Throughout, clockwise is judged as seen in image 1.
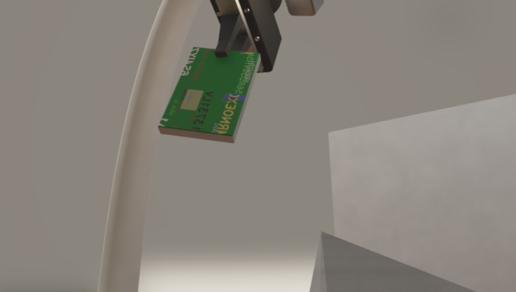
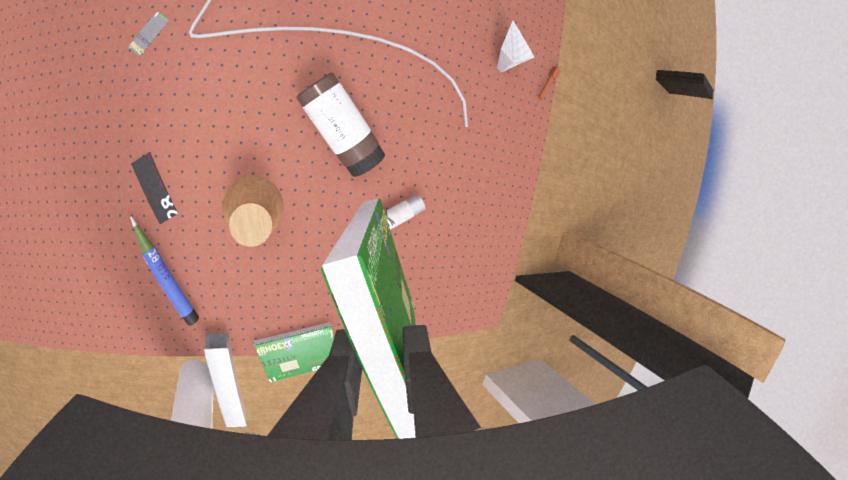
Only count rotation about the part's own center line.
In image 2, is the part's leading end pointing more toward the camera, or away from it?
away
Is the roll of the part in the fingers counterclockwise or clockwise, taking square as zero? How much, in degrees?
clockwise, 13 degrees
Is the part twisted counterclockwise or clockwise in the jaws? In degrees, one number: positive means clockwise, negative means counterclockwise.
13
